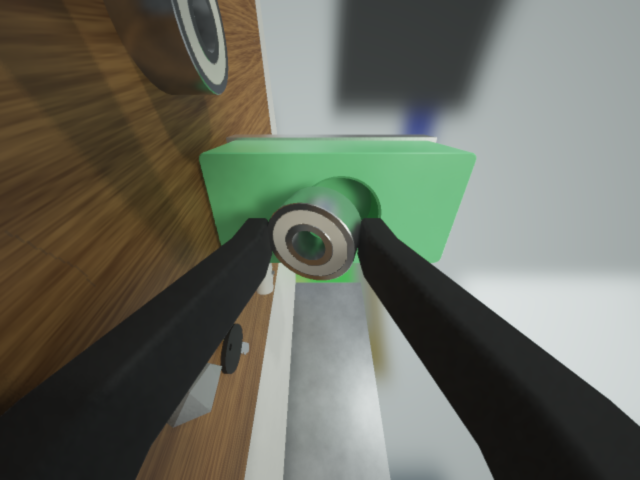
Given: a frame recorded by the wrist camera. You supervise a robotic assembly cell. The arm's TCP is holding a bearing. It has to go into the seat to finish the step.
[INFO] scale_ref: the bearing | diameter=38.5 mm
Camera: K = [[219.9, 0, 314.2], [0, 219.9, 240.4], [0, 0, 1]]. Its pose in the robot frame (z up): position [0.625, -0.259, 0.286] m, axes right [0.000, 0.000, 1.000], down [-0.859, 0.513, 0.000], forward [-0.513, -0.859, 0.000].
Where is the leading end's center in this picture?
[321, 225]

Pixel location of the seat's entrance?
[338, 218]

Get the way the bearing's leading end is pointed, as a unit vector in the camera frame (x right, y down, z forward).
[0.33, -0.55, 0.77]

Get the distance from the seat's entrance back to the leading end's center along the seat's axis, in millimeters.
6.6 mm

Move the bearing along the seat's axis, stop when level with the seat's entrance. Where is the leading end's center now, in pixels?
[320, 219]

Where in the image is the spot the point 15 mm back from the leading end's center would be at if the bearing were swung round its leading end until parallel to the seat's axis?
[321, 242]

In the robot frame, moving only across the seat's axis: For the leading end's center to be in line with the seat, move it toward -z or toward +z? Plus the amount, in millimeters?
+z, 9.0 mm

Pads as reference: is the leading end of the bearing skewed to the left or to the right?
Right

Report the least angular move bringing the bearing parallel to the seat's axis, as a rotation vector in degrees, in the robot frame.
[19, 0, -5]

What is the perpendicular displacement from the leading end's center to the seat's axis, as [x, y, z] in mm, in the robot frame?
[0.7, 0.0, 9.0]

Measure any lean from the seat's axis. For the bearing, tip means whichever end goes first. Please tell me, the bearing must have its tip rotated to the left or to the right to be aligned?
To the left.

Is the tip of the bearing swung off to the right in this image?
Yes.

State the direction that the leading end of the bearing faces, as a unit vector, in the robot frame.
[0.08, -0.94, 0.33]
